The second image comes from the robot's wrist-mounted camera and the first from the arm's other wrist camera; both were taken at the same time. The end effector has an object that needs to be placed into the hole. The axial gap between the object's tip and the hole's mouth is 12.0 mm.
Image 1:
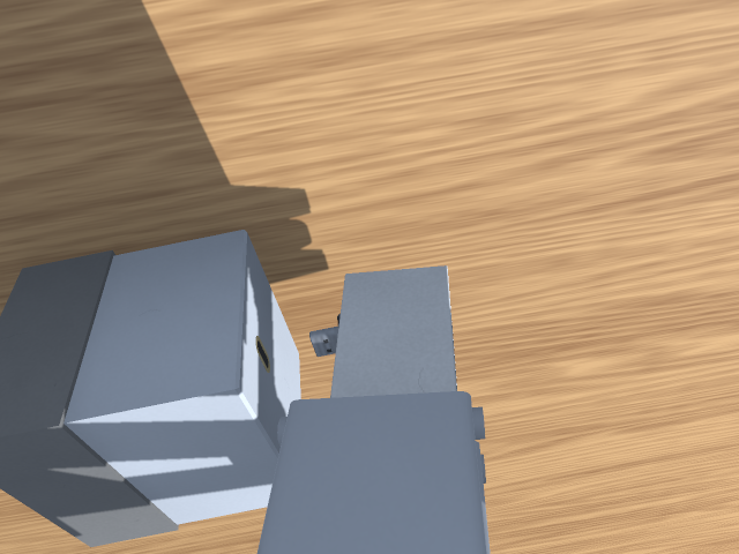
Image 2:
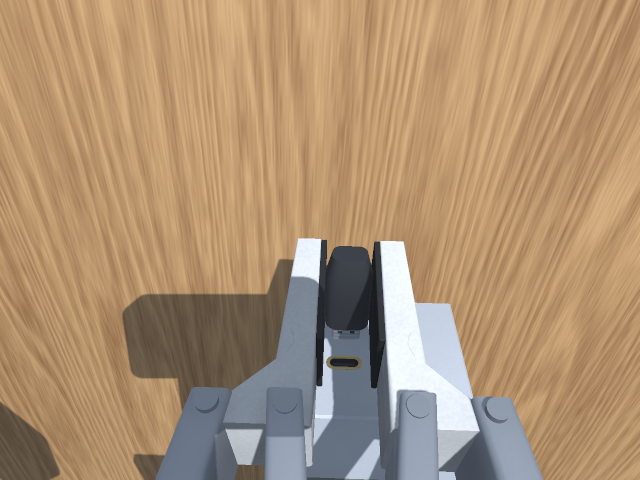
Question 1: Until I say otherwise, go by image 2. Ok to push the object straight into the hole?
Yes. It's lined up and straight, so slide it straight in.
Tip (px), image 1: [313, 344]
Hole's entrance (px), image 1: [263, 354]
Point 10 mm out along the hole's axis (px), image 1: [304, 346]
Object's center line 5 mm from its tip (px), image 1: [334, 340]
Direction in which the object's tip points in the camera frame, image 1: [-0.98, 0.20, 0.01]
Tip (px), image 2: [345, 336]
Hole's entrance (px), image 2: [344, 362]
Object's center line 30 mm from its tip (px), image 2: [350, 257]
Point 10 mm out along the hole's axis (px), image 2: [345, 341]
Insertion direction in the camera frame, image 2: [-0.02, 0.80, 0.61]
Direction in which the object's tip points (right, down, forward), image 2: [-0.02, 0.80, 0.61]
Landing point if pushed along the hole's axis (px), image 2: [344, 362]
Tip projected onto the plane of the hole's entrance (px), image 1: [263, 354]

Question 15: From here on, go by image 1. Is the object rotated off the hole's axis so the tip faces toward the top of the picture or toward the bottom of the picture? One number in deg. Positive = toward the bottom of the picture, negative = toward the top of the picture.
0.0
